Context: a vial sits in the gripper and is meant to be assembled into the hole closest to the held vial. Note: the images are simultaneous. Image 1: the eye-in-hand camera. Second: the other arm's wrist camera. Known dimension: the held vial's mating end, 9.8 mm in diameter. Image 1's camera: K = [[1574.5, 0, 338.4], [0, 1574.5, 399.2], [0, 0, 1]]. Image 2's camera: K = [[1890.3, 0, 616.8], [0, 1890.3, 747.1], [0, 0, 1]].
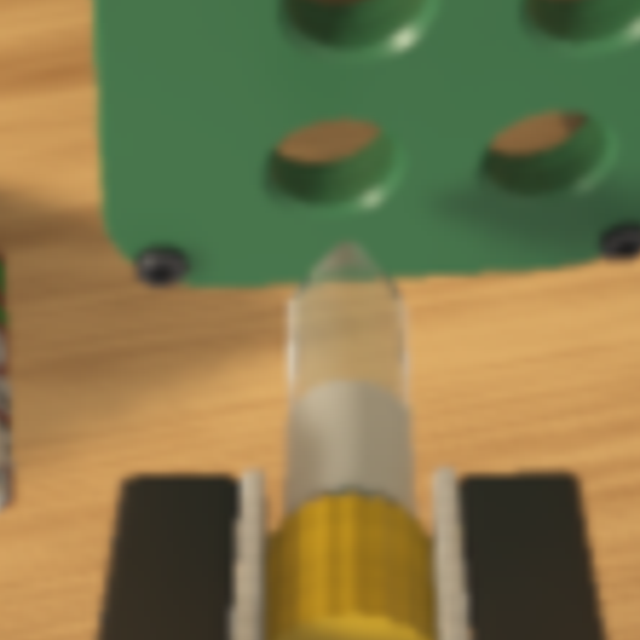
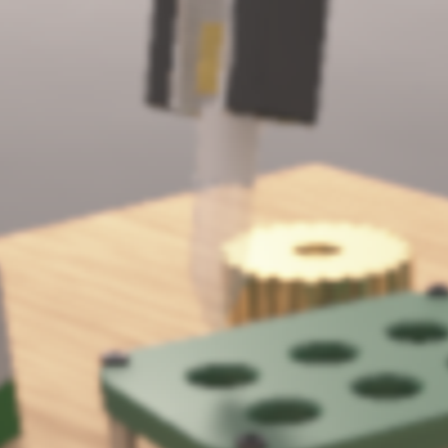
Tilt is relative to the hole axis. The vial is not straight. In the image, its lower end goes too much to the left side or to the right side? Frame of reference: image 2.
left

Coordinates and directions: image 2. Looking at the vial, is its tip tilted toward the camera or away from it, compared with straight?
toward

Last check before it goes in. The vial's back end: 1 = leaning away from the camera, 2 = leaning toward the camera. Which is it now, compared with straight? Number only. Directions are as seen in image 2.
1

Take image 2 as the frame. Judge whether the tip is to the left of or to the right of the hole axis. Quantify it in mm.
left, 1 mm

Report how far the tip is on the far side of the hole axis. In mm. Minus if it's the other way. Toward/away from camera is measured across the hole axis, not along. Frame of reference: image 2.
-1

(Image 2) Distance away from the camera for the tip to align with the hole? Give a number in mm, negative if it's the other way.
1

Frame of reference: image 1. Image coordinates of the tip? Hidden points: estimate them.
(347, 252)

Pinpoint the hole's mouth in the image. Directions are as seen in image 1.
(334, 170)

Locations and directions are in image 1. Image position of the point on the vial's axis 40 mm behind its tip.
(350, 583)

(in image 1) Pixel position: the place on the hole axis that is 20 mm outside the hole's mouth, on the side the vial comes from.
(367, 348)

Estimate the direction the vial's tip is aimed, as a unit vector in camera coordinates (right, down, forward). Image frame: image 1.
[0.00, -0.65, 0.76]

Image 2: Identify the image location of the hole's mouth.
(222, 375)

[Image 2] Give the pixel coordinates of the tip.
(213, 327)

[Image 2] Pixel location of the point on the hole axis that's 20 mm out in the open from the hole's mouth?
(213, 261)

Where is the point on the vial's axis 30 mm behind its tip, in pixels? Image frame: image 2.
(229, 144)

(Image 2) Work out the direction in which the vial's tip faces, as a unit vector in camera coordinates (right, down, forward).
[-0.14, 0.96, 0.23]

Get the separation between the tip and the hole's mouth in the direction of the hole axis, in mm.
9 mm

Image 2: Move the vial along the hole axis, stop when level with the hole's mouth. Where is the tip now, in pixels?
(217, 377)

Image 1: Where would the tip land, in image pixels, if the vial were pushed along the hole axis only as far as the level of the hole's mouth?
(334, 178)
